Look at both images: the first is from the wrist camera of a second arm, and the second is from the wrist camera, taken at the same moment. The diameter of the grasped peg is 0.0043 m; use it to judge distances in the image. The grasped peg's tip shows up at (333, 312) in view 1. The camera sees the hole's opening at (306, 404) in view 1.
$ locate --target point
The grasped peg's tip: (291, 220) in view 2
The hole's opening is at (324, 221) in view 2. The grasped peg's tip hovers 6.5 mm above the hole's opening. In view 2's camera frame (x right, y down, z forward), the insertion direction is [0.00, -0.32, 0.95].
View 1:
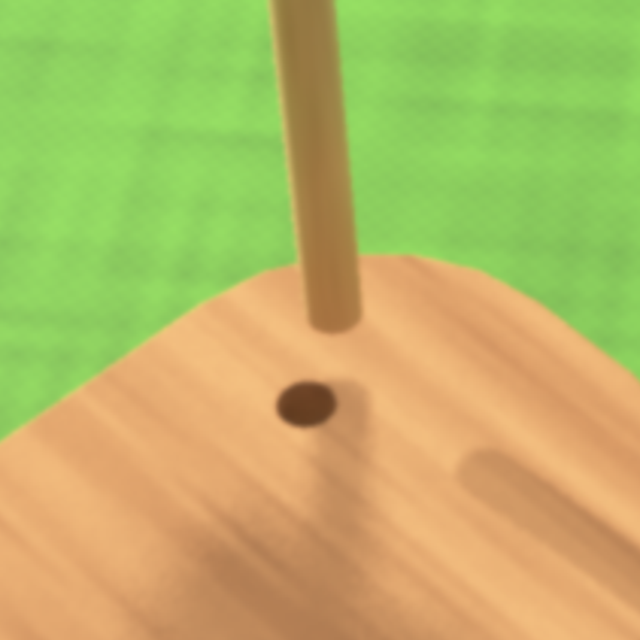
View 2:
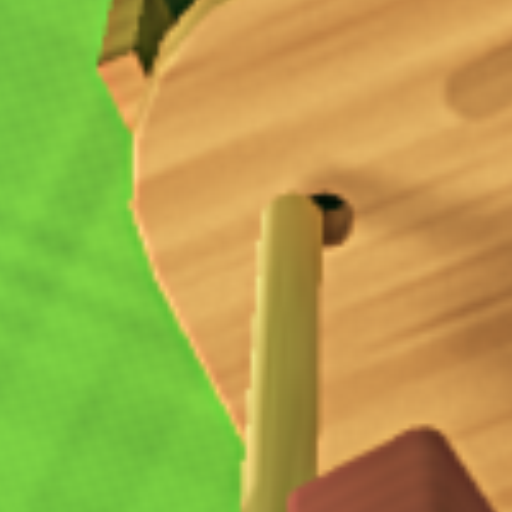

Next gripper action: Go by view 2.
Shift the grasped peg 2.4 mm right and 3.4 mm farther from the camera. Then guide it straight in.
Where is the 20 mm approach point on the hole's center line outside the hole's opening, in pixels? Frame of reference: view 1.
(279, 219)
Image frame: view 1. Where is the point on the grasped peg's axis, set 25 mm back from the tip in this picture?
(307, 59)
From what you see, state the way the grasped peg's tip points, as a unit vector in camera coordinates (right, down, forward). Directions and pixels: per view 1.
[-0.03, 0.65, 0.76]
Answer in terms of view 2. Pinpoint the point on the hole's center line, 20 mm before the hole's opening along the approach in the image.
(325, 362)
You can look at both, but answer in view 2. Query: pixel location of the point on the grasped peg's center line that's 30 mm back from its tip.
(282, 449)
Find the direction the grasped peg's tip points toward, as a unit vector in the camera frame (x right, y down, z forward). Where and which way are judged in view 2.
[0.01, -0.30, 0.95]
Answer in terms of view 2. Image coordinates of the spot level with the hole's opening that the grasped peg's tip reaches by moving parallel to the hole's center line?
(292, 179)
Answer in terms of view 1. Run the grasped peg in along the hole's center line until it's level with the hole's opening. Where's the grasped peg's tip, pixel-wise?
(341, 369)
